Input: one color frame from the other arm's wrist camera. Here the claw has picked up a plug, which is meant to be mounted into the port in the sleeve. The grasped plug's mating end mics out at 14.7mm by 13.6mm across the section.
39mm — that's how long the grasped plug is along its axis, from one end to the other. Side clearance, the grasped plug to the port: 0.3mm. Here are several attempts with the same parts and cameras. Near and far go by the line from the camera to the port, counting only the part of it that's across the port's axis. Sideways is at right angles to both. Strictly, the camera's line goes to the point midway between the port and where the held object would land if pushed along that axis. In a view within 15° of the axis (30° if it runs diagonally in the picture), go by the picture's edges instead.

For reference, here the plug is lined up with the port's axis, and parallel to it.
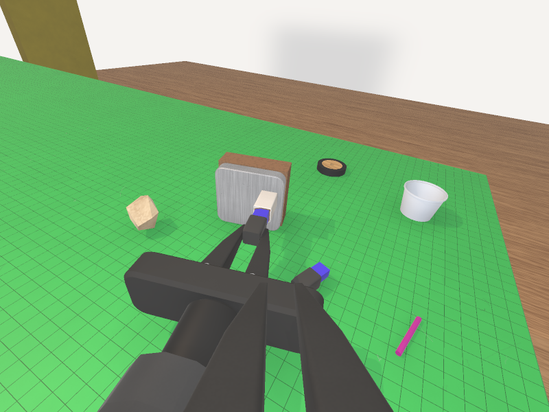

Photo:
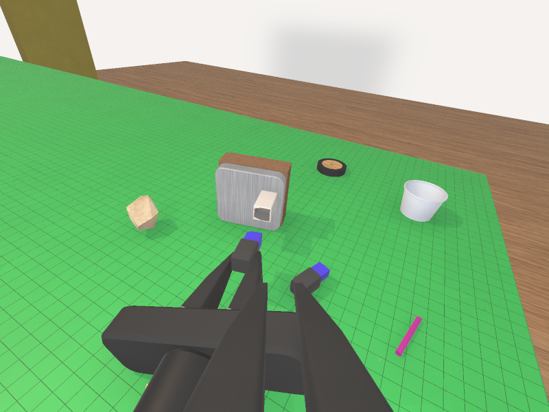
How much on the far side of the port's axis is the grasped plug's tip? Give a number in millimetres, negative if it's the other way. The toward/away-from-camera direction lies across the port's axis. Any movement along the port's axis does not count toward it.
5
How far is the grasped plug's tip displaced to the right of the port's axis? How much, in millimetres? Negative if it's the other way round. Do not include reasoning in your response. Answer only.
2
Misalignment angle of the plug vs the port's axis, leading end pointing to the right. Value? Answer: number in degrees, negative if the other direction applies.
2
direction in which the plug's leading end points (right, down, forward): [0.24, -0.53, 0.81]

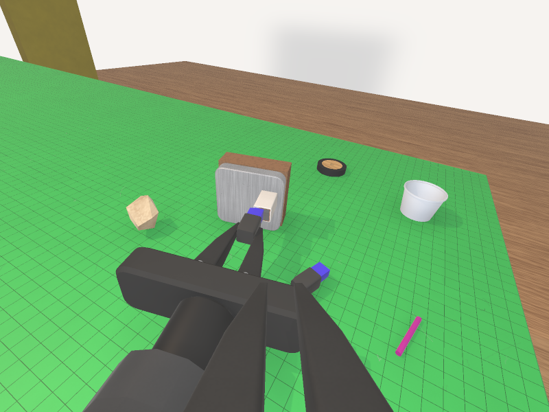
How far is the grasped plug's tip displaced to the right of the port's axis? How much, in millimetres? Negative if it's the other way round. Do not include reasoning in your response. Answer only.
-6
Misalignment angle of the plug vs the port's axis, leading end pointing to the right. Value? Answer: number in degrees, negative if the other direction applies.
0
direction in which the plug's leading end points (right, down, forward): [0.22, -0.54, 0.81]

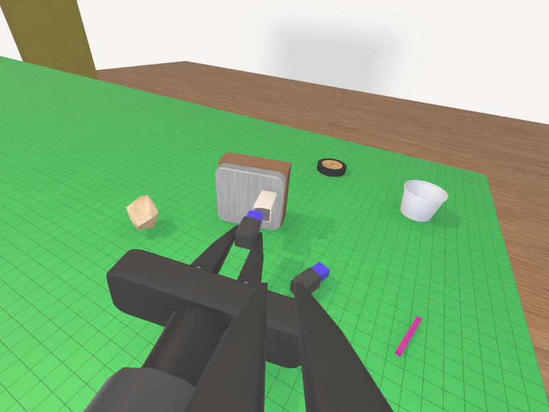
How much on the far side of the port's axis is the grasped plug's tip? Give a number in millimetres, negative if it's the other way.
-2
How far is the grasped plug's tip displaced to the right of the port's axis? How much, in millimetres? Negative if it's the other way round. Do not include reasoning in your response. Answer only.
-5
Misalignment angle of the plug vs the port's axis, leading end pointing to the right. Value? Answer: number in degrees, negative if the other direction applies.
0
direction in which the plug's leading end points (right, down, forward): [0.22, -0.54, 0.81]

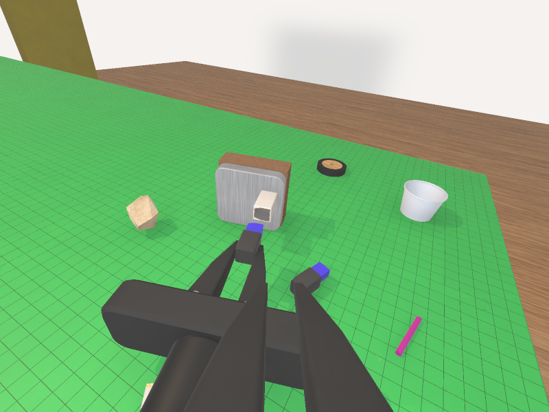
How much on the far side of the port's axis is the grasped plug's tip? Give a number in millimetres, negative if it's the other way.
0
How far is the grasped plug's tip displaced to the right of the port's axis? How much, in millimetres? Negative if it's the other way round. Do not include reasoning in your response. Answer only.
0
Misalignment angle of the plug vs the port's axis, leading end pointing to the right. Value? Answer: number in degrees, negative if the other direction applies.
-2
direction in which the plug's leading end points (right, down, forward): [0.18, -0.55, 0.82]

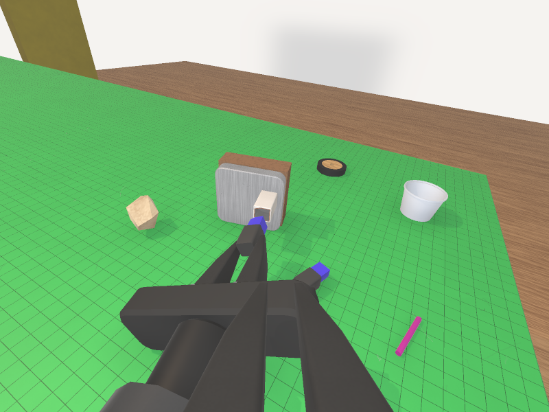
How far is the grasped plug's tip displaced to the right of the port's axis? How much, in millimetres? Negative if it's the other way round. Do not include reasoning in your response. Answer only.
0
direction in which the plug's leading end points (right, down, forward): [0.22, -0.56, 0.80]

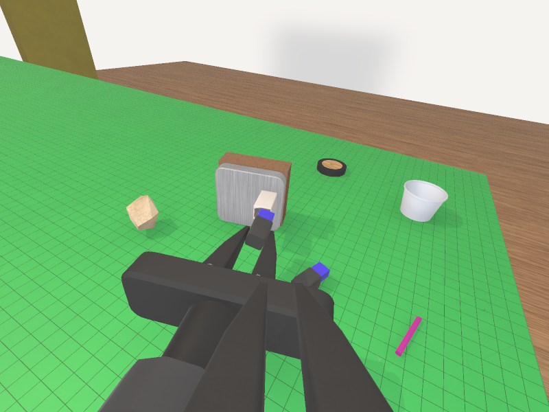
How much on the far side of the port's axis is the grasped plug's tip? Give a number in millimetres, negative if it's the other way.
-7
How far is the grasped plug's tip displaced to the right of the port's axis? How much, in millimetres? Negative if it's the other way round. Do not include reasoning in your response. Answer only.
4
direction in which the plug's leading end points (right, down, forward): [0.22, -0.58, 0.78]

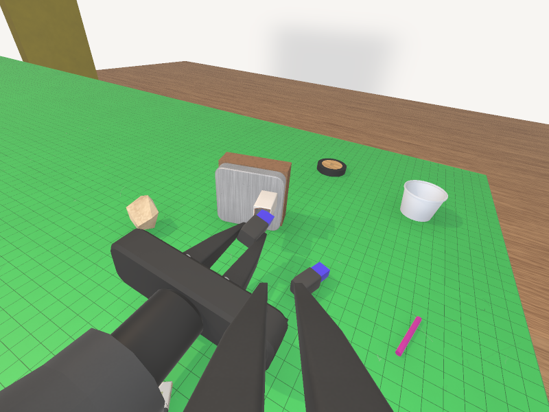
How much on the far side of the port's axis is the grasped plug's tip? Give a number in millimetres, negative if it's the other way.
-3
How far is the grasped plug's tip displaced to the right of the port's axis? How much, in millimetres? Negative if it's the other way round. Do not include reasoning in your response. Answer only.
5
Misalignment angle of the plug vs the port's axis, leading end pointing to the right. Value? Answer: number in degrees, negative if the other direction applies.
14
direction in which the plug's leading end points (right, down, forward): [0.46, -0.49, 0.74]
